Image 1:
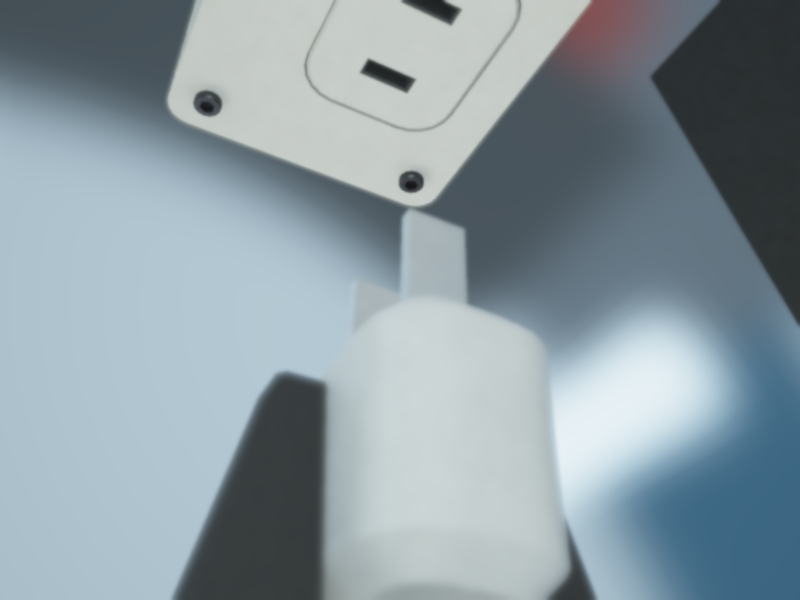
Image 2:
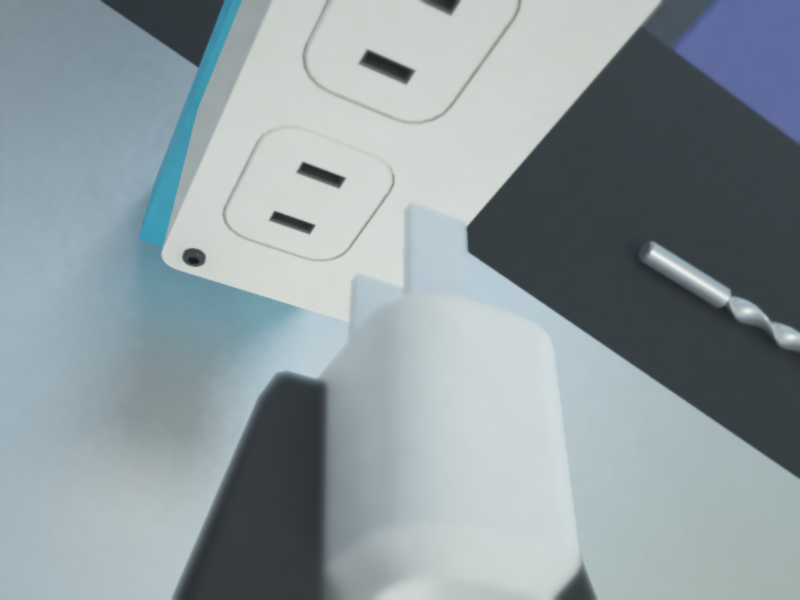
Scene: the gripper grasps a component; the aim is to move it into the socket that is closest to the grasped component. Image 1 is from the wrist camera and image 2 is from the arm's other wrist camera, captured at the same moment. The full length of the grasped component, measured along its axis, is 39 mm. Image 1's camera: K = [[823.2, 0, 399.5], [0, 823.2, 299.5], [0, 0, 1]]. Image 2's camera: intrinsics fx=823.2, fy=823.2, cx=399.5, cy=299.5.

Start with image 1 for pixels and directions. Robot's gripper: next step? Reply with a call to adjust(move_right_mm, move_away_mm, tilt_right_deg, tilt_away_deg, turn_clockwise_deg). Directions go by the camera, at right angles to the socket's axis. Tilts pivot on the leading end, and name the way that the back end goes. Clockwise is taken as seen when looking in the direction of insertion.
adjust(0.1, 0.2, 0, 0, 0)
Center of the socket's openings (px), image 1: (409, 42)
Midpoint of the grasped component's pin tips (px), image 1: (404, 256)
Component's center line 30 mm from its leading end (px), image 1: (398, 522)
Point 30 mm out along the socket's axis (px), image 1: (406, 200)
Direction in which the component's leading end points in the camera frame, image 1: [0.02, -0.79, 0.61]
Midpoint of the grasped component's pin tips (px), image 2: (405, 249)
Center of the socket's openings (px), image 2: (408, 32)
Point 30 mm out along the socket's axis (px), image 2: (405, 191)
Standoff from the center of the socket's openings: 38.5 mm
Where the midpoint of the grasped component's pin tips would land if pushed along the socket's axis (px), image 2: (408, 34)
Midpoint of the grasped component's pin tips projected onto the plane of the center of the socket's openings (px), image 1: (408, 40)
